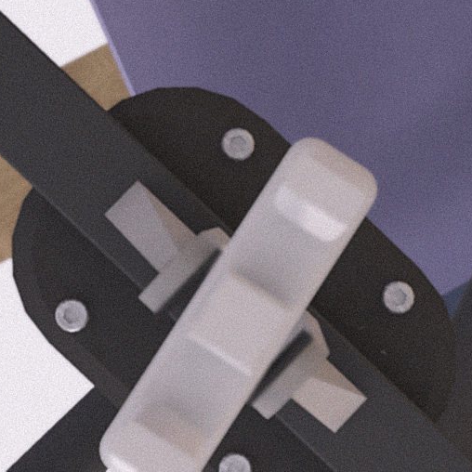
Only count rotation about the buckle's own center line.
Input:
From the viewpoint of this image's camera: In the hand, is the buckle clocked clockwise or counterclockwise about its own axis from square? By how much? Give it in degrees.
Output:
11 deg counterclockwise

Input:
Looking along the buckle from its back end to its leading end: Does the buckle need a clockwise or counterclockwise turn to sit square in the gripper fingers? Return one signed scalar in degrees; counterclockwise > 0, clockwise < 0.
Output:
11

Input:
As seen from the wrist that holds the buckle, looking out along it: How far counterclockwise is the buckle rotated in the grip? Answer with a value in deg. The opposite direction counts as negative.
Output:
-11
